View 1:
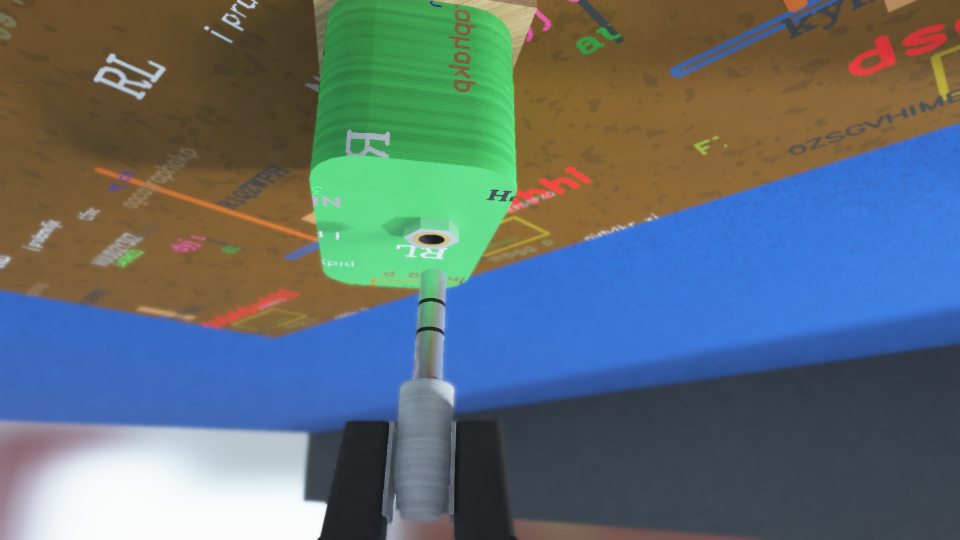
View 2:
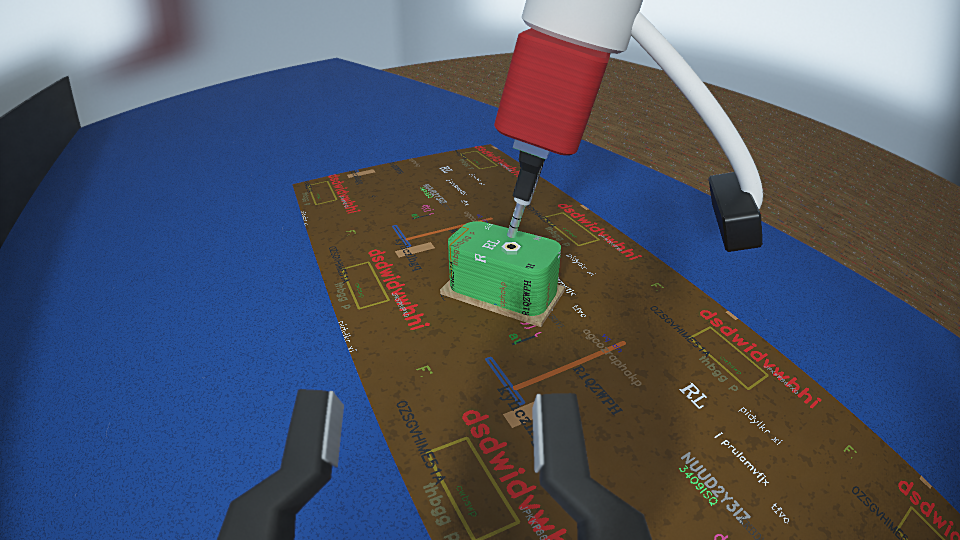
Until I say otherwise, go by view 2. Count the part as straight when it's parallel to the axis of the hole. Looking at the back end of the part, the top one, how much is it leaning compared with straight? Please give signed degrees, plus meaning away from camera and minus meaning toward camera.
-3°

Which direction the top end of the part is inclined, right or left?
It is inclined to the right.

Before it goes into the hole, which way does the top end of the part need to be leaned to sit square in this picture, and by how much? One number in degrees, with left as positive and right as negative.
14°

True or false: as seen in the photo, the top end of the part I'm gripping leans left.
False
